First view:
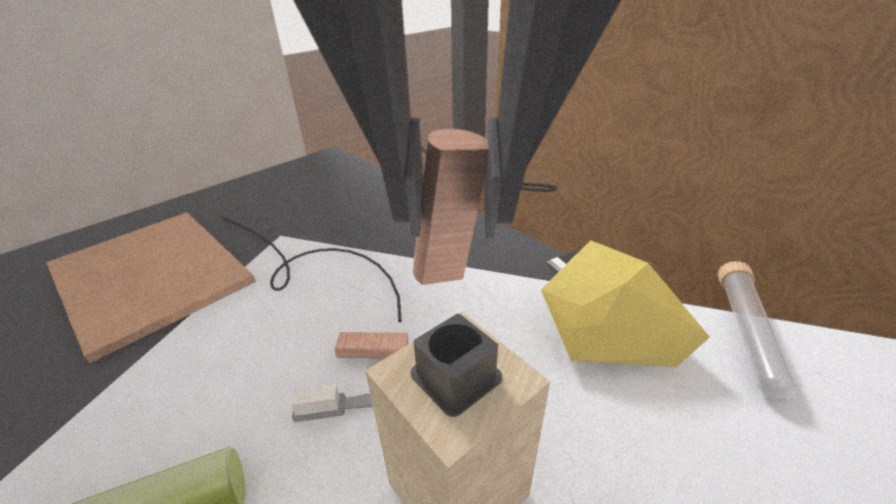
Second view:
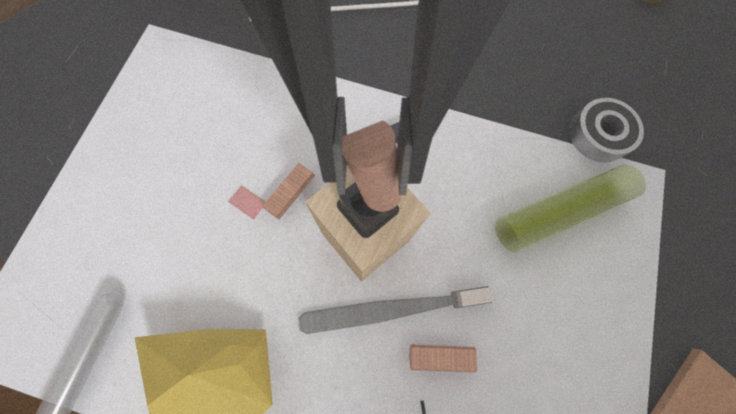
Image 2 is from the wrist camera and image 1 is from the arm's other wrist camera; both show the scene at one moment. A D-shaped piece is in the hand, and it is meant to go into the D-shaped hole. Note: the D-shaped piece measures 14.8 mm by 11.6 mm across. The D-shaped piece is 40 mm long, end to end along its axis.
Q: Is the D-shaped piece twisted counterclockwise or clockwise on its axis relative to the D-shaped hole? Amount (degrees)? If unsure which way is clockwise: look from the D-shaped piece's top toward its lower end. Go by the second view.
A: clockwise, 20°

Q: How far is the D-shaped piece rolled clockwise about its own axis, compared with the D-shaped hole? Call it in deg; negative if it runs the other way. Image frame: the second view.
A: 20

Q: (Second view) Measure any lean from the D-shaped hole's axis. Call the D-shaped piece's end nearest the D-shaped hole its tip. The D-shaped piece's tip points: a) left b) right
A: b

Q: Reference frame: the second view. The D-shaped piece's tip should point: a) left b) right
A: a

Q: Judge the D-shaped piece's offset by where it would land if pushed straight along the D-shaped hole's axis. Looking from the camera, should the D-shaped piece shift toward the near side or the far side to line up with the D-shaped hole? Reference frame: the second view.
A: Far side

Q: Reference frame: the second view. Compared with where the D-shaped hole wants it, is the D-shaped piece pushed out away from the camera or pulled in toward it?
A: Pulled in
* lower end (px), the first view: x=438, y=272
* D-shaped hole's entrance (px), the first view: x=455, y=343
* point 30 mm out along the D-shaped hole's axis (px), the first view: x=453, y=266
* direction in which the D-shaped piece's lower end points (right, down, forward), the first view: [-0.14, 0.79, 0.60]
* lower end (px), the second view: x=382, y=192
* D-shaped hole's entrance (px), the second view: x=368, y=197
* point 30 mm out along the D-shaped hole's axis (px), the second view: x=370, y=173
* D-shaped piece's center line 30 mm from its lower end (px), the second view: x=372, y=157
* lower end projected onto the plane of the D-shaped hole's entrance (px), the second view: x=379, y=209
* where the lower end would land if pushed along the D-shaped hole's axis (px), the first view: x=441, y=331
